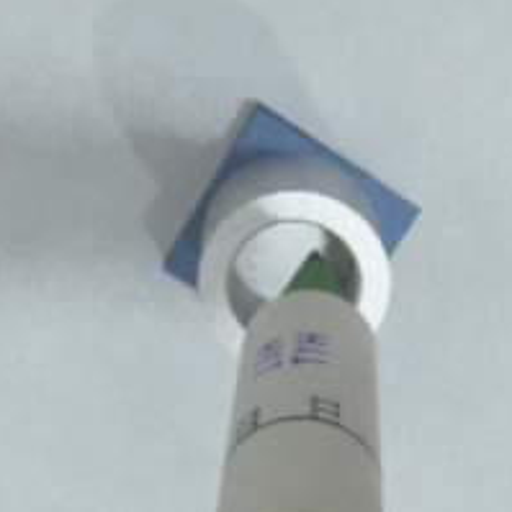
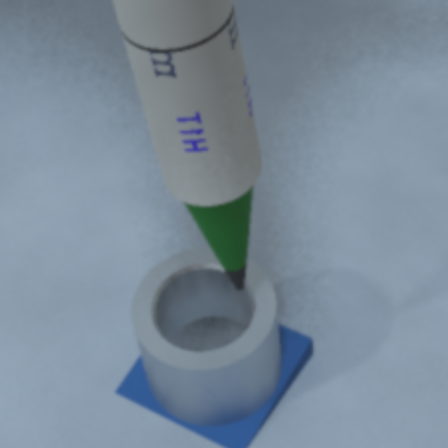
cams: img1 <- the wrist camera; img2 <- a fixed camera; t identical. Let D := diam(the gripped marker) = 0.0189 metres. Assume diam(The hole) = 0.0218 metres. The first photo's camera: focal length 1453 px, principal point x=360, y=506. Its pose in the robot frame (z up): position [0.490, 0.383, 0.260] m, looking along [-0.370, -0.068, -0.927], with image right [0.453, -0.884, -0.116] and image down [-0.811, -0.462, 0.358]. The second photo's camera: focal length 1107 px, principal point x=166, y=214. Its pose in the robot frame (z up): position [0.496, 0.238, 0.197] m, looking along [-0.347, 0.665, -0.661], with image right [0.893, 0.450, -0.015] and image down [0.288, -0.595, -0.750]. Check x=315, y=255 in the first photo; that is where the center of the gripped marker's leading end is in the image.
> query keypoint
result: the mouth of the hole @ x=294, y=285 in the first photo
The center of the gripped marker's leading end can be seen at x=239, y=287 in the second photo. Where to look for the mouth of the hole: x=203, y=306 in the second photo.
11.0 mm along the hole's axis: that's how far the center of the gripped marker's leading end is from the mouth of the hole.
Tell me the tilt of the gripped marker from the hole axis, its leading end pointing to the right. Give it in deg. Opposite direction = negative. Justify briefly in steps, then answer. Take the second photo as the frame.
Leading end at x=239, y=287
50 mm back along its center line: x=201, y=119
If it were straight, that would be at x=219, y=128
The difference has a component of 16.2 px to the left
At about 5.6 px/mm, that's 16.2 / 5.6 = 2.9 mm
Its back end leans asin(2.9 / 50) = 3° that way, so its leading end points to the right
So: 3
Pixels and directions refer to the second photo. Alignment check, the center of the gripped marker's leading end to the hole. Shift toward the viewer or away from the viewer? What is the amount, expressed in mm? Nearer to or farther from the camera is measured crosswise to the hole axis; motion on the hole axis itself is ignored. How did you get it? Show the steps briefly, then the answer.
The second photo: leading end at x=239, y=287, hole at x=203, y=306
The first photo: leading end at x=315, y=255, hole at x=294, y=285
Let g be the gap along the axis, d the offset away from the second photo's camera, and s the offset to the right in the second photo
s ≈ 8.6 mm
In the second photo it looks 2.6 mm out along the axis: 0.56 g + 0.83 d - 0.03 s = 2.6
In the first photo it looks 3.7 mm across the axis (right is positive): -1.0 d - 0.04 s = 3.7
Solving: g = 11.1 mm, d = -4.0 mm
So: Away, 4.0 mm
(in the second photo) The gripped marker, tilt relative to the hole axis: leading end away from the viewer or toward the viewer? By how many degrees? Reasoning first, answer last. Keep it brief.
Leading end at x=239, y=287
50 mm back along its center line: x=201, y=119
If it were straight, that would be at x=219, y=128
The difference has a component of 12.6 px away from the viewer
At about 4.09 px/mm, that's 12.6 / 4.09 = 3.1 mm
Its back end leans asin(3.1 / 50) = 4° that way, so its leading end points toward the viewer
So: Toward, 4°
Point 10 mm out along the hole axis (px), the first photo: x=295, y=305
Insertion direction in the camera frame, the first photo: [-0.06, -0.46, 0.88]
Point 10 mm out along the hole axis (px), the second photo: x=198, y=280
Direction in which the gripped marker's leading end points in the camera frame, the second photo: [0.19, 0.65, 0.73]
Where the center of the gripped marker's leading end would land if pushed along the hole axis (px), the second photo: x=243, y=315
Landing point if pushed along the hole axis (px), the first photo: x=312, y=234
